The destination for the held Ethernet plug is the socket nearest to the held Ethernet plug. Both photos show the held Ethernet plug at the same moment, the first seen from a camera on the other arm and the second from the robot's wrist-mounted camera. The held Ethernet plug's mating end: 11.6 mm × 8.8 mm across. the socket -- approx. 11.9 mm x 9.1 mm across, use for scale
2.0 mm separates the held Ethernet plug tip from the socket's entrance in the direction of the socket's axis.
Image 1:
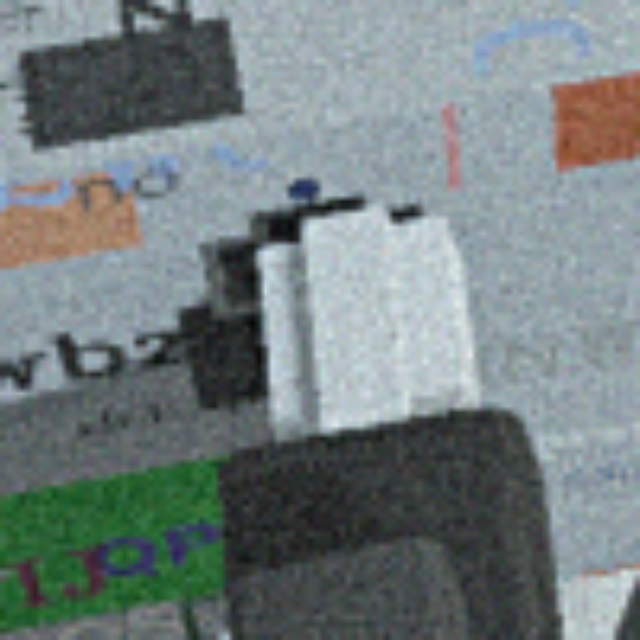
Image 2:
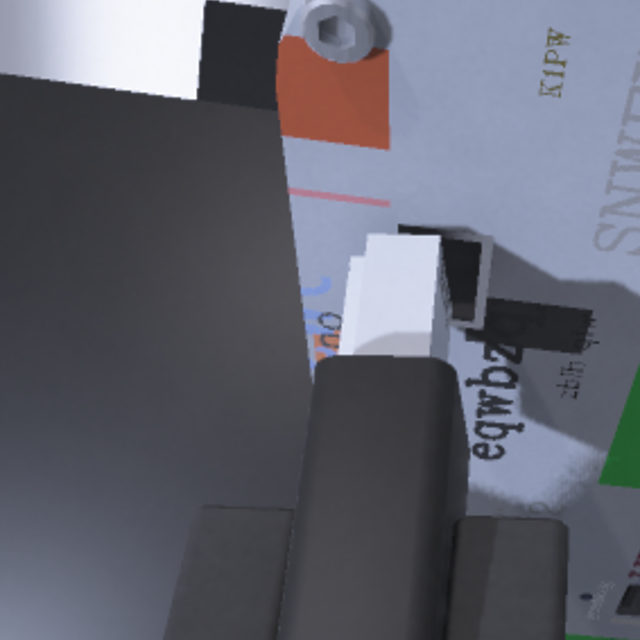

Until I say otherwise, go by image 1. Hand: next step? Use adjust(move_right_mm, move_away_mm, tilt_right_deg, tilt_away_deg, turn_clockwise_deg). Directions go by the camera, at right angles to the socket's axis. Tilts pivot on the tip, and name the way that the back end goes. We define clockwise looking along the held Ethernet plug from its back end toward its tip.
adjust(-2.9, 2.9, 5, -2, 8)
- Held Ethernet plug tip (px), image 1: [362, 255]
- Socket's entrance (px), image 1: [315, 261]
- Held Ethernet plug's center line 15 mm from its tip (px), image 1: [382, 467]
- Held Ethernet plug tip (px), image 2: [412, 272]
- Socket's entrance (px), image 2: [443, 279]
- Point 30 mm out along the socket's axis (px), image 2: [410, 545]
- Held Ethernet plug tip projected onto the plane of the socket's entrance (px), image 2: [414, 256]
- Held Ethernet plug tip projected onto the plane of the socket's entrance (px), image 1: [356, 228]
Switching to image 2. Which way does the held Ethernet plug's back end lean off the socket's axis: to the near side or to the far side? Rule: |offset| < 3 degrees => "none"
Far side
